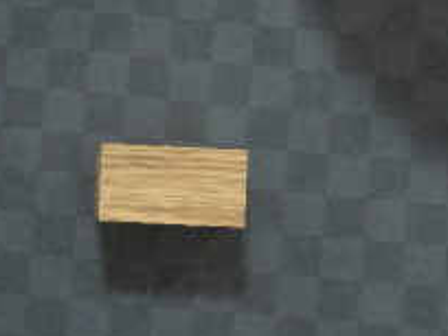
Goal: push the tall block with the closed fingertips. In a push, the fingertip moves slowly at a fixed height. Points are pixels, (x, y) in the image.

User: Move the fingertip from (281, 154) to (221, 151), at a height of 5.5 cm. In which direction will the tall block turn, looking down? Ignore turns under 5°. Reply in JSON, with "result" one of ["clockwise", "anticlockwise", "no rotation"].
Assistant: {"result": "anticlockwise"}
